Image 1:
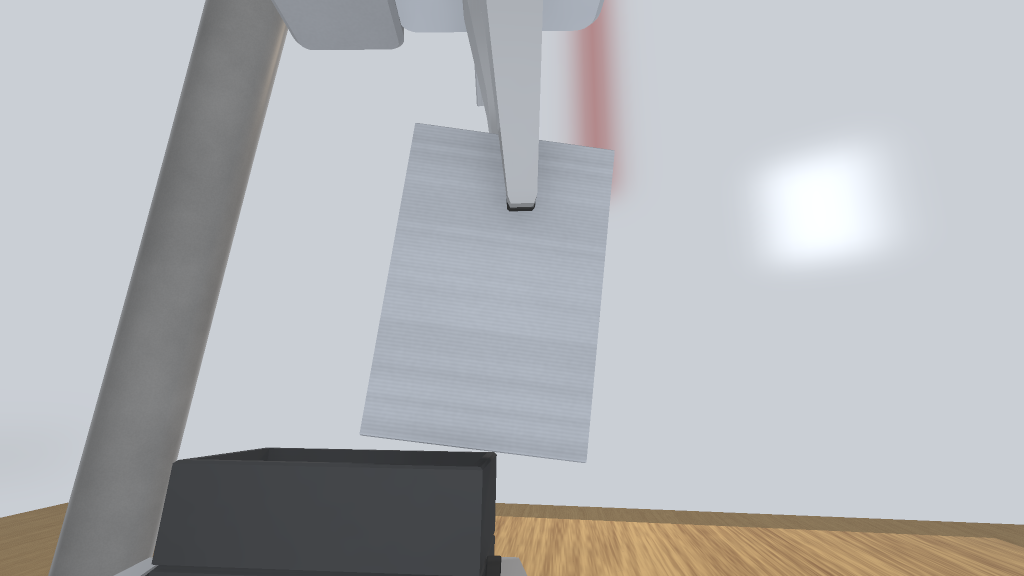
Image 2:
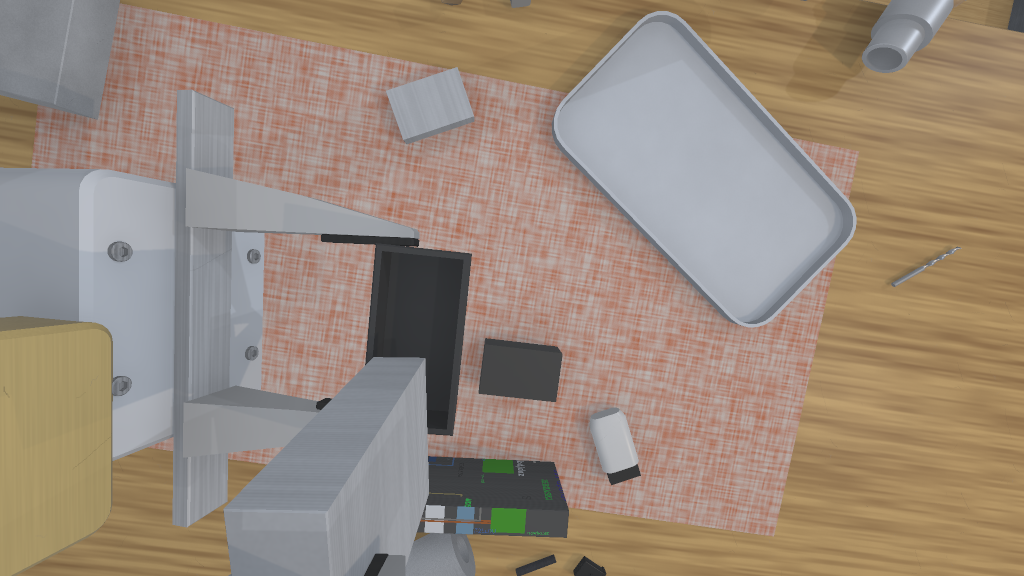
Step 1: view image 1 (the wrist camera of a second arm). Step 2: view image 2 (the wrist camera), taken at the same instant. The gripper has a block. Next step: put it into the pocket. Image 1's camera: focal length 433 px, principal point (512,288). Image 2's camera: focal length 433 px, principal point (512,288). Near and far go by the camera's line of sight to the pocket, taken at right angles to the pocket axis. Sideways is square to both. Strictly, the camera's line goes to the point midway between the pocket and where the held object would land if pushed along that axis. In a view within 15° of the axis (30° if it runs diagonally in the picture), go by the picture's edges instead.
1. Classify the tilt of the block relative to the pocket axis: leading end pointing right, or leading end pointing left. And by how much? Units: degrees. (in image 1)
5.1° left

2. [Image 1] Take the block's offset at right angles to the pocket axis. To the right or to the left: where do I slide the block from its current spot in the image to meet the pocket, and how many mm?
To the left, 18.8 mm

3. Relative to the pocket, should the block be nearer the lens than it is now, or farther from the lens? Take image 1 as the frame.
Farther

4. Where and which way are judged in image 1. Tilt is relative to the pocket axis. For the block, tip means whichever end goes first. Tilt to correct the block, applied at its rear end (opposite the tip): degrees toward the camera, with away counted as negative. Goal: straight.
-6.8°

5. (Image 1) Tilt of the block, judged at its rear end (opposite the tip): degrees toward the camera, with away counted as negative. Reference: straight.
6.8°
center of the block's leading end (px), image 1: (474,442)
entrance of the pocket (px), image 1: (356,455)
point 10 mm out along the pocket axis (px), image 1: (363,393)
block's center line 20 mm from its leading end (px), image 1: (491,320)
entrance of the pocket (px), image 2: (415,342)
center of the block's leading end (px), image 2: (402,426)
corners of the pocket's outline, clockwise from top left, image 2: (381,250), (463,259), (446,429), (366,423)
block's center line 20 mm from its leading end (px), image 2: (374,479)
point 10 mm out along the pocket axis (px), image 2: (408,351)
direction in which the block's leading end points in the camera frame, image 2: [0.02, -0.18, 0.98]
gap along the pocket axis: 2.5 mm
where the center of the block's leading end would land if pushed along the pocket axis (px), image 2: (404,422)
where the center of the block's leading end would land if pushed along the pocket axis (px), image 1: (474,458)

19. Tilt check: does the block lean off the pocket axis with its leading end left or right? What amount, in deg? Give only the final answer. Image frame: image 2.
2.5° right

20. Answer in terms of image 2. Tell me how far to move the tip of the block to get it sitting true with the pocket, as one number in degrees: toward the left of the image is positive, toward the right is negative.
2.5°
